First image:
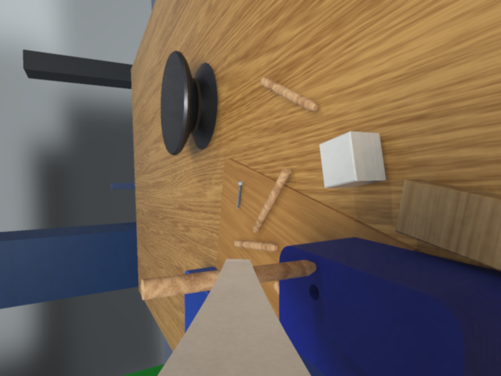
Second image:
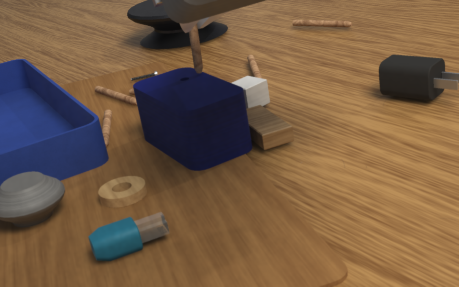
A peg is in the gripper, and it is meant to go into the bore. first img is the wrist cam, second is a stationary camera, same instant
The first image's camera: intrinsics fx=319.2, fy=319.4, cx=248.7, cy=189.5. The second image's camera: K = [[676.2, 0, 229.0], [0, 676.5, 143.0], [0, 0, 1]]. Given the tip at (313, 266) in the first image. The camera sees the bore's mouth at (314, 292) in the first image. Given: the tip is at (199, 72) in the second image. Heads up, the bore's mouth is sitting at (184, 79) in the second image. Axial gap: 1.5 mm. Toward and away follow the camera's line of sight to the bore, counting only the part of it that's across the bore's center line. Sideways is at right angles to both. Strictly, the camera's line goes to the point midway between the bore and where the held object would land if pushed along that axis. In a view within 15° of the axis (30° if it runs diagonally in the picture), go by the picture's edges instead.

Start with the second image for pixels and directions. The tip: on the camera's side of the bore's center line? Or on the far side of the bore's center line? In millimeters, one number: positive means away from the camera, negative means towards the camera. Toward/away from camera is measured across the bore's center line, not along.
3.3
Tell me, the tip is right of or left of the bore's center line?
Right
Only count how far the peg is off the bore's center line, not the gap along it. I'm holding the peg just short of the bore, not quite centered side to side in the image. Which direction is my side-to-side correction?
Leftward.
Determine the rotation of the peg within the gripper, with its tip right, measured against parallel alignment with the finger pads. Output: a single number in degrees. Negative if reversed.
-4
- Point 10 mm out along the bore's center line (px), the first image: (293, 296)
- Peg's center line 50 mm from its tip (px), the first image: (189, 283)
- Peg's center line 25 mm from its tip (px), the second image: (194, 36)
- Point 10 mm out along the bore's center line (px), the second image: (181, 64)
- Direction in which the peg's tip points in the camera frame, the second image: [0.12, 0.91, 0.39]
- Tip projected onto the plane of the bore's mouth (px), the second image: (199, 74)
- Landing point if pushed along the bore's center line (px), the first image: (316, 266)
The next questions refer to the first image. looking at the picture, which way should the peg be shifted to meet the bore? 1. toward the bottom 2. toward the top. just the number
1
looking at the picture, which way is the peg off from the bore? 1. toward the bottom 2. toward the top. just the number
2
